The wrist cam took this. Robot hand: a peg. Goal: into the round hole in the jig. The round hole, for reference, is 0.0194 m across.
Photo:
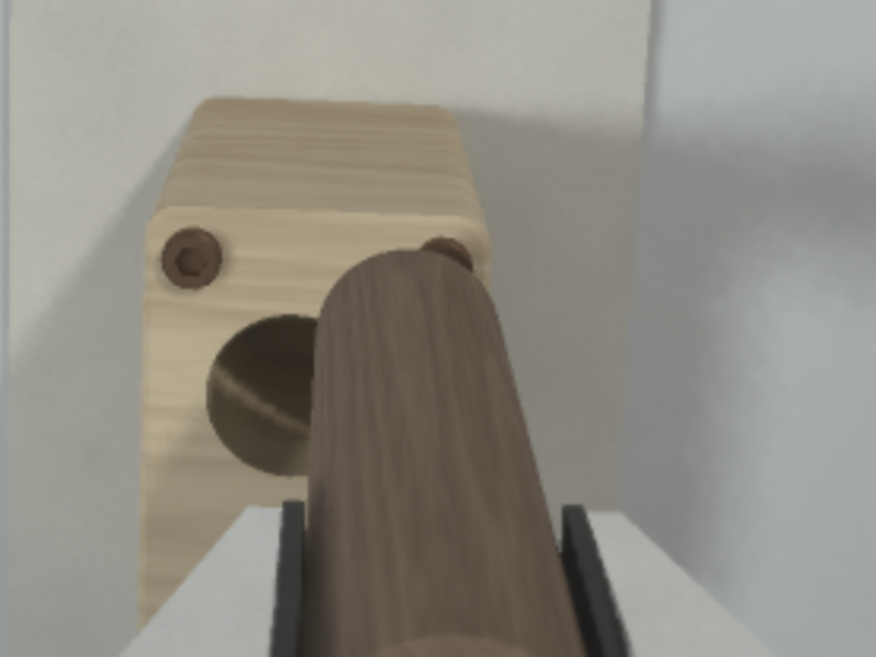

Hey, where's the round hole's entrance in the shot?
x=291, y=396
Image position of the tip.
x=408, y=337
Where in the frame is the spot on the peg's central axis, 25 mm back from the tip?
x=419, y=445
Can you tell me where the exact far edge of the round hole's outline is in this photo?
x=291, y=476
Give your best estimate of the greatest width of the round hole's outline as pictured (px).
171
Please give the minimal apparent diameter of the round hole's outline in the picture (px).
161
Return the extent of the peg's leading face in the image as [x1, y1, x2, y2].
[316, 249, 500, 424]
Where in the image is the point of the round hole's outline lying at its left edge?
x=205, y=395
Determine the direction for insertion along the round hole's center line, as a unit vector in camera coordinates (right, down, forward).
[0.02, -0.16, 0.99]
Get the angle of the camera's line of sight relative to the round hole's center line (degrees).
23
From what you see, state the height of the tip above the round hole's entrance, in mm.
20.5
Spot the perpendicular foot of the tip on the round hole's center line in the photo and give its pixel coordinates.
x=284, y=476
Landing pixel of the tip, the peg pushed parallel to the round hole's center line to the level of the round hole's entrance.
x=401, y=271
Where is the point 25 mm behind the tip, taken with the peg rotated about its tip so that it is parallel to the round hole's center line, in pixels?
x=419, y=445
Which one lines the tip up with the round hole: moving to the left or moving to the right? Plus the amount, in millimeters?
12.4 mm left
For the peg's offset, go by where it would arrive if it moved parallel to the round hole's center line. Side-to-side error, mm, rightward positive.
12.4 mm
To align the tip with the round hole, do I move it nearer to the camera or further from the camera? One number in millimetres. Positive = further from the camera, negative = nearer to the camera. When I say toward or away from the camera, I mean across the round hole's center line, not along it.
14.8
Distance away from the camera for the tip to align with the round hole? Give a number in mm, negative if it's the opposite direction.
14.8
